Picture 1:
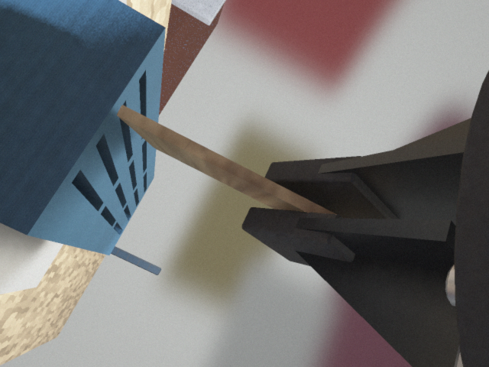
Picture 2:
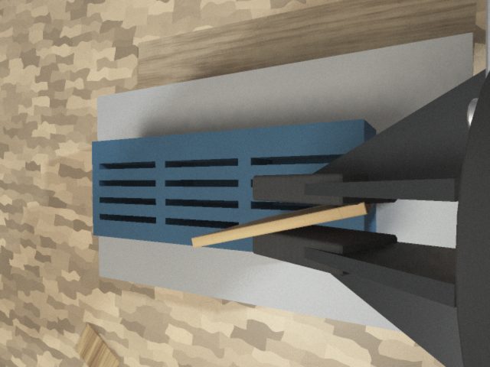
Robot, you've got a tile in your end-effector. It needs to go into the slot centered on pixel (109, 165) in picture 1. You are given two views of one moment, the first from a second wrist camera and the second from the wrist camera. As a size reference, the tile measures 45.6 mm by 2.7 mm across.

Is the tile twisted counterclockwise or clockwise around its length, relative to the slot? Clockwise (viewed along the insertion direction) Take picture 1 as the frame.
Counterclockwise
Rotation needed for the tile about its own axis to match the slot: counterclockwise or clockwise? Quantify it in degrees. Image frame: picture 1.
14° clockwise
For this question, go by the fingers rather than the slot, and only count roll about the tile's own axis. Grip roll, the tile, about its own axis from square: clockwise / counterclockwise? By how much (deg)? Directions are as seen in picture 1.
14° counterclockwise
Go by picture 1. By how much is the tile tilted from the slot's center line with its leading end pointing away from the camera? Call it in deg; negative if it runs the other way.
6
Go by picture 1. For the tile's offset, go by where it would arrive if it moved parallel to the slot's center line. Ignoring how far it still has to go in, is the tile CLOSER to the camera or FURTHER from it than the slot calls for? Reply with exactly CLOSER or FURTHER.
CLOSER
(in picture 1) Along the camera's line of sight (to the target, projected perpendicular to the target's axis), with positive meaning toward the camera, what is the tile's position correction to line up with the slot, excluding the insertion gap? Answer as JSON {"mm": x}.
{"mm": -9}
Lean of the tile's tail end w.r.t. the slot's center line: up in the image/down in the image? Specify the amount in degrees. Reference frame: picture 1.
1° up
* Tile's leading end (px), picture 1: (141, 131)
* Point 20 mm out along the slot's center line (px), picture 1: (168, 194)
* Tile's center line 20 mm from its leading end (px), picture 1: (203, 162)
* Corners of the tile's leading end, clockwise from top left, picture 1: (121, 104), (157, 141), (153, 148), (116, 114)
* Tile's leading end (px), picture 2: (319, 208)
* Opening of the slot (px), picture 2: (296, 183)
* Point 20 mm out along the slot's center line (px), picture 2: (279, 184)
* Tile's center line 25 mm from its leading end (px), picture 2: (306, 213)
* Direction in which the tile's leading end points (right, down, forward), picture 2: [0.38, 0.00, 0.92]
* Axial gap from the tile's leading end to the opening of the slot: 5 mm
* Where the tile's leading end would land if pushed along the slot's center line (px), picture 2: (322, 207)
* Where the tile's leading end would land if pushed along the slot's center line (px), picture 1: (125, 122)
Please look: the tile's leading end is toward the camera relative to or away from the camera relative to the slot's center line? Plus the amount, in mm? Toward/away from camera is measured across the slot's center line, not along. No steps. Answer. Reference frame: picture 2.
10 mm toward
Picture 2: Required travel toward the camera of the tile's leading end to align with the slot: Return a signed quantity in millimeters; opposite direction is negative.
-10
